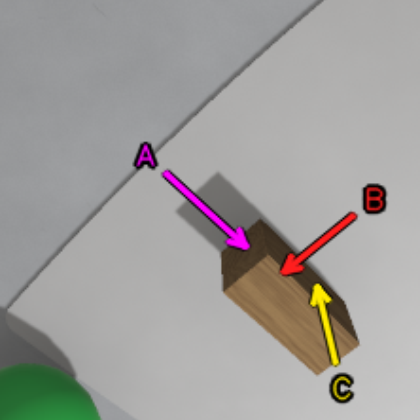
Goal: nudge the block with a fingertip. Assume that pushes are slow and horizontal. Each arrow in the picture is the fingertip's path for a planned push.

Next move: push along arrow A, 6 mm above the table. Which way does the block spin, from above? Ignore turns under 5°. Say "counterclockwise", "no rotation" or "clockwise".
no rotation
